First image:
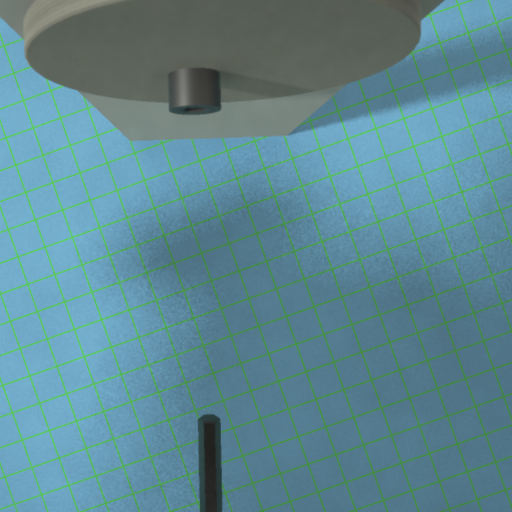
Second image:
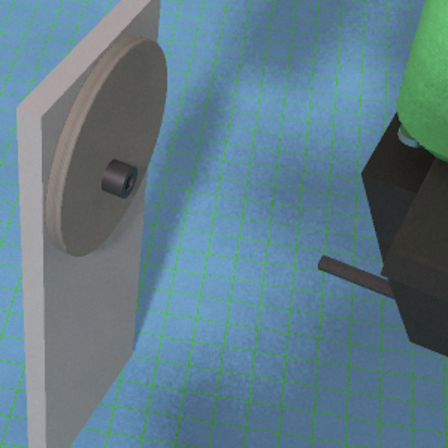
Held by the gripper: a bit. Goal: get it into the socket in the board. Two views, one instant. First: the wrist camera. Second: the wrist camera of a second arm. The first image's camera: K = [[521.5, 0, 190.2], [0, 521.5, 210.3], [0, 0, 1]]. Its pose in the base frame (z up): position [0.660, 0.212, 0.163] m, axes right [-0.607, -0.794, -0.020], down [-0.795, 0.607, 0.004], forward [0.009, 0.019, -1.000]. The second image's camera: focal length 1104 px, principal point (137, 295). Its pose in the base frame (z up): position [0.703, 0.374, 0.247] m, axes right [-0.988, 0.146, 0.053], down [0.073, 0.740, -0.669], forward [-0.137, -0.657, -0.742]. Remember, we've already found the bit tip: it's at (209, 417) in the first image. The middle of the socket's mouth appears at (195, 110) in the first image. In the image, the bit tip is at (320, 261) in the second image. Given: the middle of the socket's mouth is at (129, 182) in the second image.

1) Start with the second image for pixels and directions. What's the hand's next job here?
Move the bit 0.9 mm up in the image and 1.8 mm toward the camera. Then slide it straight in.
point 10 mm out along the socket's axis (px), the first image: (197, 183)
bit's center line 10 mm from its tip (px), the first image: (210, 488)
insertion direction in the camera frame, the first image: [-0.03, -1.00, 0.00]
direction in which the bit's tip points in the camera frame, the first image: [-0.02, -1.00, 0.00]
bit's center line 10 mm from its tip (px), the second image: (367, 280)
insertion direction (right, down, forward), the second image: [-0.89, -0.37, 0.27]
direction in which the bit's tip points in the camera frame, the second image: [-0.88, -0.38, 0.28]
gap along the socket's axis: 42.8 mm
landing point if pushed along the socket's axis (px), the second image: (130, 187)
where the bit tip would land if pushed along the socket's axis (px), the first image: (199, 112)
